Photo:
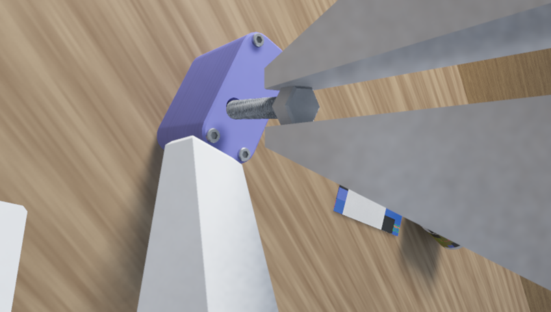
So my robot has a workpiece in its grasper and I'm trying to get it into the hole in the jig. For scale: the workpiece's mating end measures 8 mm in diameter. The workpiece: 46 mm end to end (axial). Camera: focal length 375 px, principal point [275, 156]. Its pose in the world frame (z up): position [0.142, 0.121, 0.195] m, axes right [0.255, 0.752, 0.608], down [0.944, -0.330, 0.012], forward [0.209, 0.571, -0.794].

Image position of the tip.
[234, 110]
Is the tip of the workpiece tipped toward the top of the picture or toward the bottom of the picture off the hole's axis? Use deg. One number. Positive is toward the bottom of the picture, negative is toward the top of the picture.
-3
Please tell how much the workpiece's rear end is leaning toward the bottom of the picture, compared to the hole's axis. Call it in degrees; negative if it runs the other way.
3
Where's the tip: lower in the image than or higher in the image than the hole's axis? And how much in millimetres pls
Lower, 1 mm
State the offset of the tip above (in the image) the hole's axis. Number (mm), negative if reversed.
-1
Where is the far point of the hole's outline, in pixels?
[242, 105]
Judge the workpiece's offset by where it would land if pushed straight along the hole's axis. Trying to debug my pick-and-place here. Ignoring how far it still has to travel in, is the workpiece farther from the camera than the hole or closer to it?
Closer
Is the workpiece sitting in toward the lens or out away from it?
in
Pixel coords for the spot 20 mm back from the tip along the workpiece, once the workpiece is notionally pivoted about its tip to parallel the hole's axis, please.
[262, 105]
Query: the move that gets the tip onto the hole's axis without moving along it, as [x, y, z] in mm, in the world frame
[-0.6, 4.7, 0.0]
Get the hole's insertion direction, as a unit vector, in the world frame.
[0.00, 0.00, -1.00]
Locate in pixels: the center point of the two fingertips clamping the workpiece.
[282, 109]
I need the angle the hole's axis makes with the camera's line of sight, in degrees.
32°
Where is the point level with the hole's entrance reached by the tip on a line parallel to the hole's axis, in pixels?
[226, 111]
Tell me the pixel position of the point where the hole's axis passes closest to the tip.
[242, 105]
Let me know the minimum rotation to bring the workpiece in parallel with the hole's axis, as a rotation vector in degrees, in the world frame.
[-4, -3, 0]
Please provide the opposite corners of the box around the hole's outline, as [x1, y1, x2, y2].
[226, 97, 242, 116]
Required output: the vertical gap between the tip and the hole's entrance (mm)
7 mm
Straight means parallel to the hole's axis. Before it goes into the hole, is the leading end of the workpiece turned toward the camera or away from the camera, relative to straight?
away
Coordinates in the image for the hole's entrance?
[234, 107]
